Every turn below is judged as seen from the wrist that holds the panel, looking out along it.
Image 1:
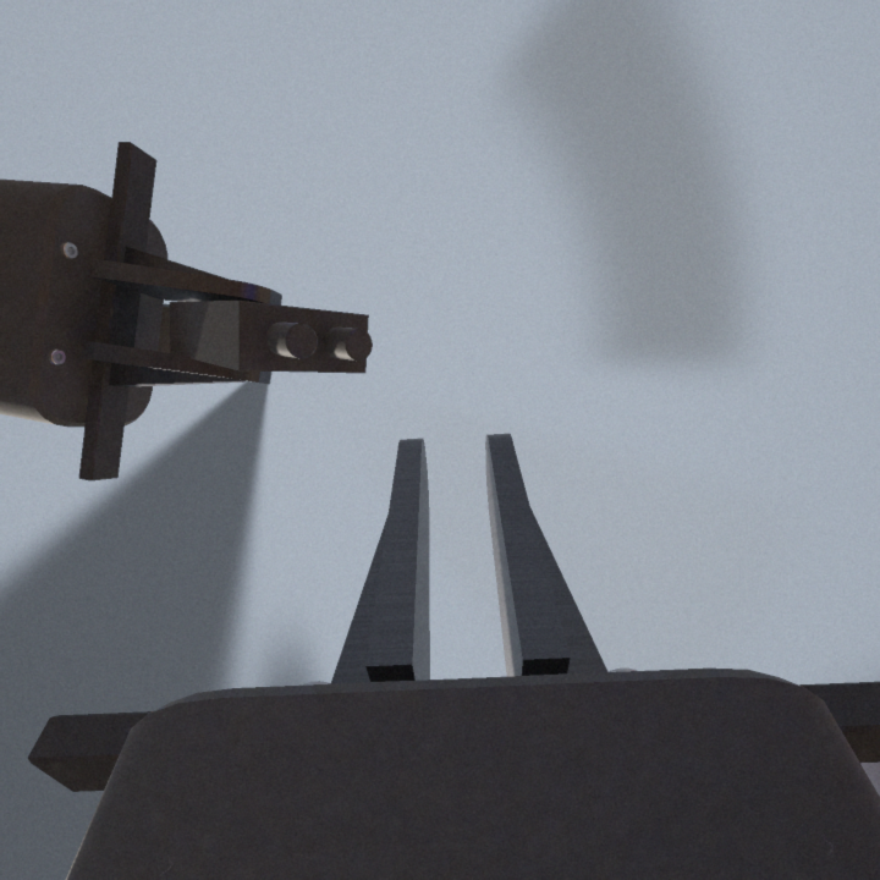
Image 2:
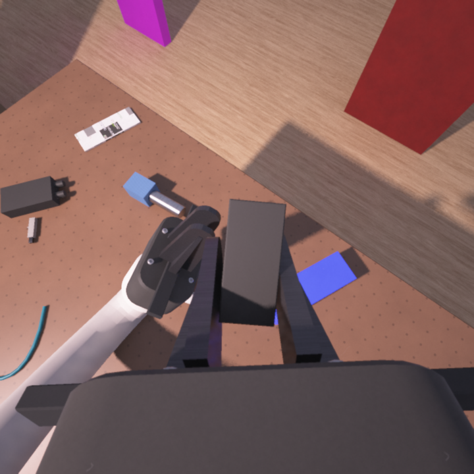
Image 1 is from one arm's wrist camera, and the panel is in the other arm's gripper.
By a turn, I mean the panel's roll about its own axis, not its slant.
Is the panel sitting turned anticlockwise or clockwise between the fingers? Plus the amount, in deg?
Clockwise, 8°

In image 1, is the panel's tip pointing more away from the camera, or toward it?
Toward

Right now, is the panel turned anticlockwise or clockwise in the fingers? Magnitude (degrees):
Clockwise, 8°
